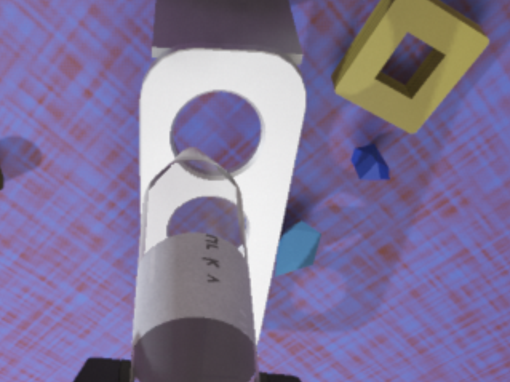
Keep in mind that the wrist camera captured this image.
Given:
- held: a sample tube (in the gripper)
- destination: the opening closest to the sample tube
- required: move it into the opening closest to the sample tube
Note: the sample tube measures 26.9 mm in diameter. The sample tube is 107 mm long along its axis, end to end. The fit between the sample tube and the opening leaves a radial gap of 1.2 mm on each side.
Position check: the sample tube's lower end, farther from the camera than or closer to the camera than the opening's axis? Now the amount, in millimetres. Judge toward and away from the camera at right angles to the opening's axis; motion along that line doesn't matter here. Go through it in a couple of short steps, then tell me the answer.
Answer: Tip at (192, 157), opening at (217, 137)
Gap along the axis ≈ 27.2 mm
Pushed straight in, it lands at (191, 111)
Its miss has a component of 28.3 px closer to the camera
Scale that way ≈ 2.97 px/mm
Offset = 28.3 / 2.97 = 9.5 mm
Answer: Closer, 9.5 mm

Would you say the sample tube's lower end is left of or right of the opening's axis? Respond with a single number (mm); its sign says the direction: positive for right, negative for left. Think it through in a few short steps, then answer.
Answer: Tip at (192, 157), opening at (217, 137)
Gap along the axis ≈ 27.2 mm
Pushed straight in, it lands at (191, 111)
Its miss has a component of 24.7 px left
Scale that way ≈ 3.09 px/mm
Offset = 24.7 / 3.09 = 8.0 mm
Answer: -8.0
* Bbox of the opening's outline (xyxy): [173, 93, 262, 177]
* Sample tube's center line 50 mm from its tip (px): (193, 269)
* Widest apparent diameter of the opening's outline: 90 px
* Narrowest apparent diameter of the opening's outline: 83 px
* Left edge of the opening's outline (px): (173, 140)
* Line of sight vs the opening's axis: 29°
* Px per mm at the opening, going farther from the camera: 2.9
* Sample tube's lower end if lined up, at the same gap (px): (220, 184)
